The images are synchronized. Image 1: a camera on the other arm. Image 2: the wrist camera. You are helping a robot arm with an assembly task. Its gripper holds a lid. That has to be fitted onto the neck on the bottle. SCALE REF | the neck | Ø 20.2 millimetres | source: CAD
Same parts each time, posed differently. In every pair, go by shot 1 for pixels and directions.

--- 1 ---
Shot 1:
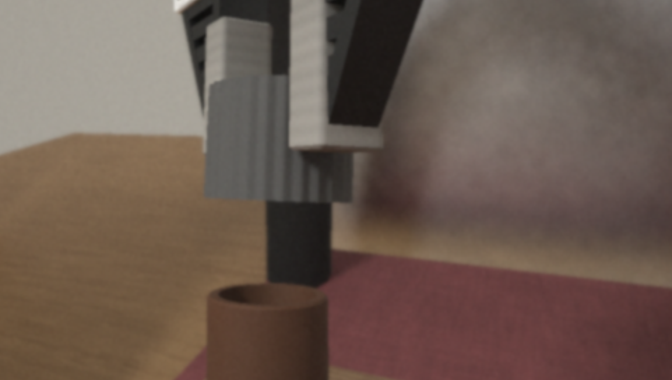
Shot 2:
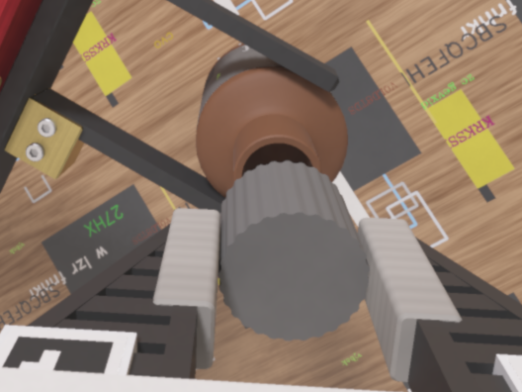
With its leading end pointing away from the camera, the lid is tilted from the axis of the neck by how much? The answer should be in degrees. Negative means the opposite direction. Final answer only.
-1.5
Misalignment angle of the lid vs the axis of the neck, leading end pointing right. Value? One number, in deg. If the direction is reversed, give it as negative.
-2.0
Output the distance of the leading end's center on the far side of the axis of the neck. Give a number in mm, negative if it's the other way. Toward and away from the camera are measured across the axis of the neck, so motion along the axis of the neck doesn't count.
1
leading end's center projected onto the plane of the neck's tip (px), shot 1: (278, 292)

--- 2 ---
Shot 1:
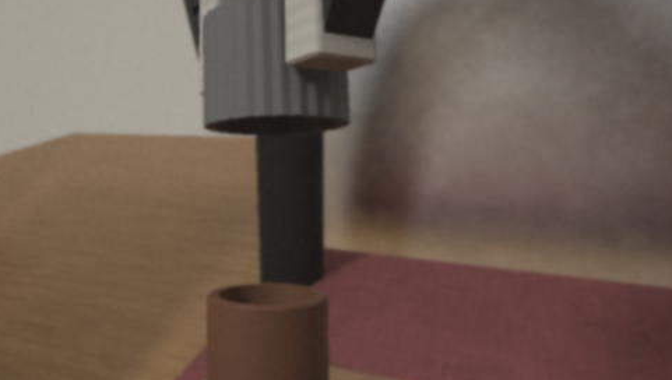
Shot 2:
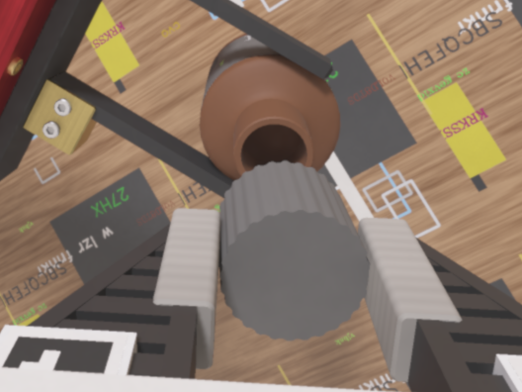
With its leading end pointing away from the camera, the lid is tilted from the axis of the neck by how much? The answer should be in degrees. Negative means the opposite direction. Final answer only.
-2.7
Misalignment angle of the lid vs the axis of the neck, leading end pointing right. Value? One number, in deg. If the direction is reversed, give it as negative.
1.2
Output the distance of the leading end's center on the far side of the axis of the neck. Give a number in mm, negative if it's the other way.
1
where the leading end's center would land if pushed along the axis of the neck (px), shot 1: (277, 292)

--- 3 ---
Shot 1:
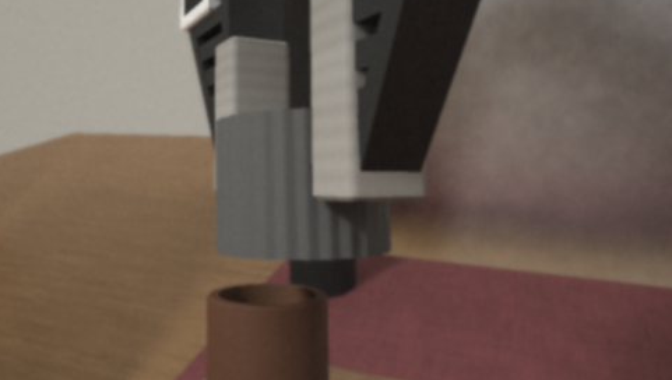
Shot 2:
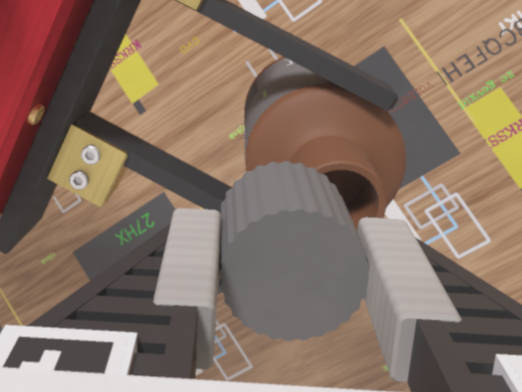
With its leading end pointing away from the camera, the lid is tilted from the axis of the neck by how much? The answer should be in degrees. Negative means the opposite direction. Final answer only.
-1.6
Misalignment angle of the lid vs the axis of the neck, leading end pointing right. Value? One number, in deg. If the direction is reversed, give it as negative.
1.0
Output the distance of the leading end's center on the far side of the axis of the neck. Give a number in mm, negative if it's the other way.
-12
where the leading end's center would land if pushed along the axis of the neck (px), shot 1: (303, 310)
